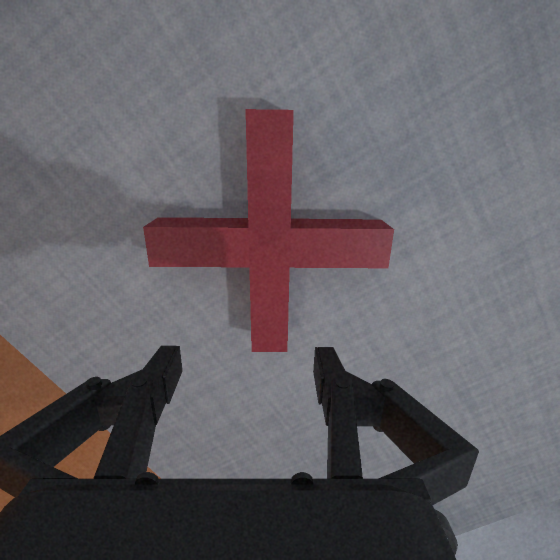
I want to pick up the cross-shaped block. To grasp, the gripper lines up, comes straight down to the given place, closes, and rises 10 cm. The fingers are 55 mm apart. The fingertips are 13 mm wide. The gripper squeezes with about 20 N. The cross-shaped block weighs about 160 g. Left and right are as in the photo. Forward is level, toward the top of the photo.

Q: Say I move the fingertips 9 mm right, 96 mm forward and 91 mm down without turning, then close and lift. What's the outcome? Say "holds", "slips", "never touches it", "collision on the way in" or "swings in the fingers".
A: holds

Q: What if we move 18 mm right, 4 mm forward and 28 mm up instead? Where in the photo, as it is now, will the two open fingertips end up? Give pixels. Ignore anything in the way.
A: [212, 400] and [377, 401]

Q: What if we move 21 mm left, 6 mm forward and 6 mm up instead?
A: [120, 354] and [261, 355]

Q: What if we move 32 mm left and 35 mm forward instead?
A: [82, 280] and [231, 282]

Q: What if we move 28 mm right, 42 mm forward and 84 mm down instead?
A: [255, 215] and [347, 216]
